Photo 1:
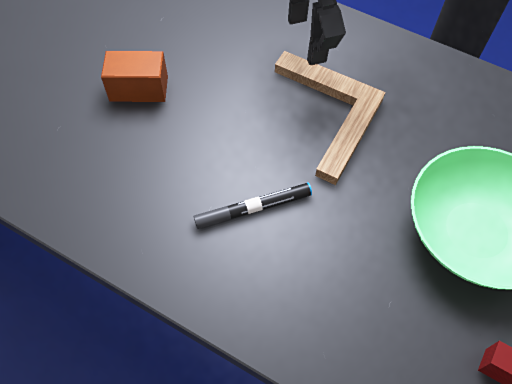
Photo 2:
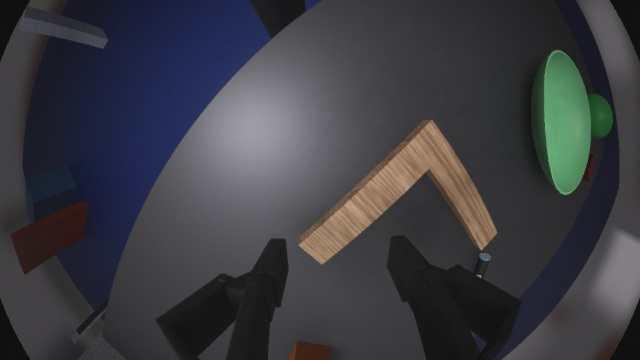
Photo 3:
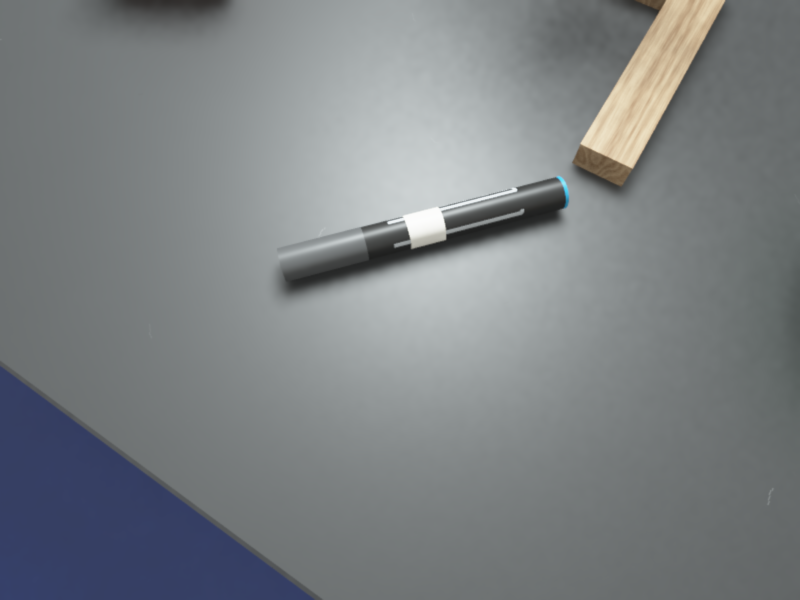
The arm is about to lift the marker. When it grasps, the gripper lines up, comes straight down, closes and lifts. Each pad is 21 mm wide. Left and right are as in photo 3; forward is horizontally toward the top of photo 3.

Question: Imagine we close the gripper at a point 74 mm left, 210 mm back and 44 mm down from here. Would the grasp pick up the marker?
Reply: No.
